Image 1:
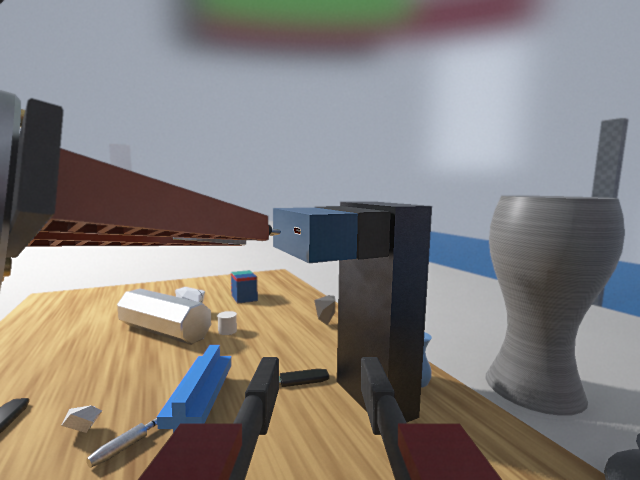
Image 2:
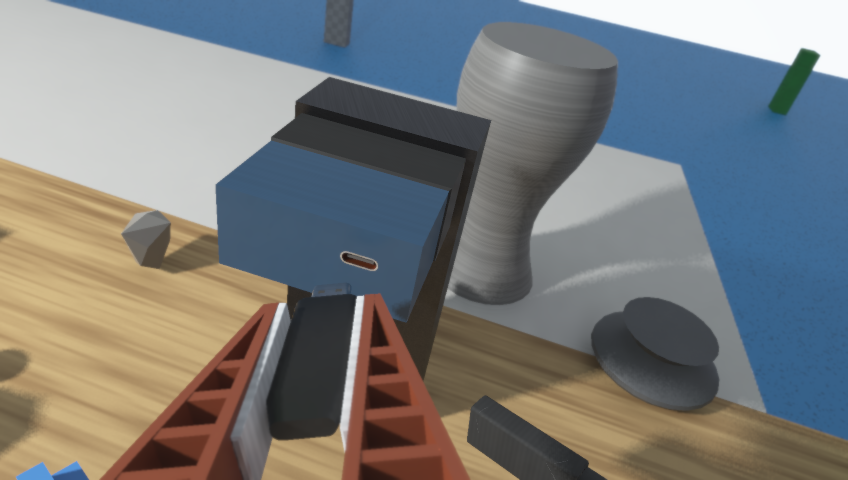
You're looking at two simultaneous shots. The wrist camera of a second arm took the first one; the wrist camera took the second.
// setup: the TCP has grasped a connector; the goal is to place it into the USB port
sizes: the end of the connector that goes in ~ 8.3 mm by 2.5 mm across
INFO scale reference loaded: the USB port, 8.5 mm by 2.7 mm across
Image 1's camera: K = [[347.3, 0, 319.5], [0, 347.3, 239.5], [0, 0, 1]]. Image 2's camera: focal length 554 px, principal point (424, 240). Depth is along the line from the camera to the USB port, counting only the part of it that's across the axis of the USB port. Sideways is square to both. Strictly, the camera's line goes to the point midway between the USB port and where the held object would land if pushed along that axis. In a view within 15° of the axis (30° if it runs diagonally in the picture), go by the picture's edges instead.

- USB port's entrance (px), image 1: (297, 230)
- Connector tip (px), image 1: (275, 232)
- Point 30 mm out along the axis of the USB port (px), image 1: (238, 233)
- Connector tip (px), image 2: (332, 288)
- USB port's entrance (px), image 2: (359, 261)
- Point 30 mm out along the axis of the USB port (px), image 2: (303, 349)
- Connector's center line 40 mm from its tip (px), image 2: (304, 421)
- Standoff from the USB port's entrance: 11 mm
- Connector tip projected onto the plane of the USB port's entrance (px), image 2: (350, 260)
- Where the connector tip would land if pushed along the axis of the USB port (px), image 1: (295, 231)

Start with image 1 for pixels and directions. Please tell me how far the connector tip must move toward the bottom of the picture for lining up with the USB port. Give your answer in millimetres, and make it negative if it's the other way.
0

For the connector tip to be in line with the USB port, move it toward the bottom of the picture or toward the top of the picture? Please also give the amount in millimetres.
0 mm

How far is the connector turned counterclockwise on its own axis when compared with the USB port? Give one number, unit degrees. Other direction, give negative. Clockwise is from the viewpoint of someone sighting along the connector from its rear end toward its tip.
16

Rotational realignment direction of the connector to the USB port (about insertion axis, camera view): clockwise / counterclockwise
clockwise

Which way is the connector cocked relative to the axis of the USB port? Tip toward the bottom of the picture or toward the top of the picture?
Down

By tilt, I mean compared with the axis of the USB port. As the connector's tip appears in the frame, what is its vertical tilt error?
Tip tilted down

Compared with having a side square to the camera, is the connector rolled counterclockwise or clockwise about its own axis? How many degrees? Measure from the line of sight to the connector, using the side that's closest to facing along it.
Unclear from this view: somewhere between 6 degrees counterclockwise and 34 degrees counterclockwise. A closer look or another angle would help.

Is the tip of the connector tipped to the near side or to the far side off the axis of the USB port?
Far side

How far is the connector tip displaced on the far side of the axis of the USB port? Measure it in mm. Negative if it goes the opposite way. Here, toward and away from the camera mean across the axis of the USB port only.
2

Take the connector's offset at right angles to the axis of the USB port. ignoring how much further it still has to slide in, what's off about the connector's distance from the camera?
it's too far

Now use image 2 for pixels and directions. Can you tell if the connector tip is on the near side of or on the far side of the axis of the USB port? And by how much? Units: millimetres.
Far side, 1 mm

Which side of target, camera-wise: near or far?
Far.
